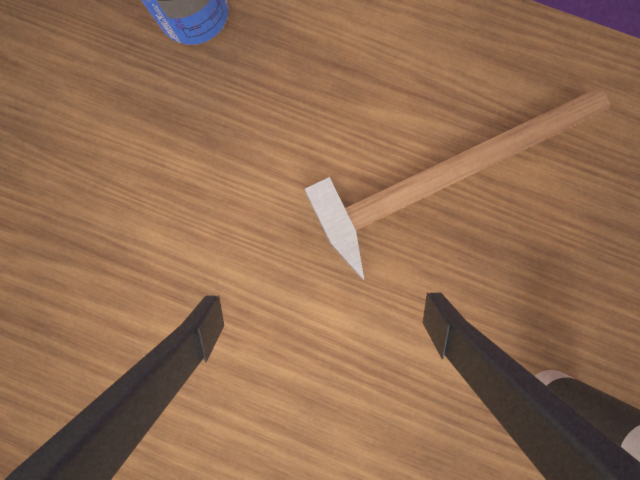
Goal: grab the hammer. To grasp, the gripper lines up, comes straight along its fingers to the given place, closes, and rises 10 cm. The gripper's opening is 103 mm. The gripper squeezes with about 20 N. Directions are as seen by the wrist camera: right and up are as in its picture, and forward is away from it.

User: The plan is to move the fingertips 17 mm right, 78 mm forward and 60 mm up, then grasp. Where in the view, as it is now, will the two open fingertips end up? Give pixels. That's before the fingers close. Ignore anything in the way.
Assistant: [277, 209] and [408, 207]

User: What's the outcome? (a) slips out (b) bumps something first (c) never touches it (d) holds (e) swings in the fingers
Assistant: c
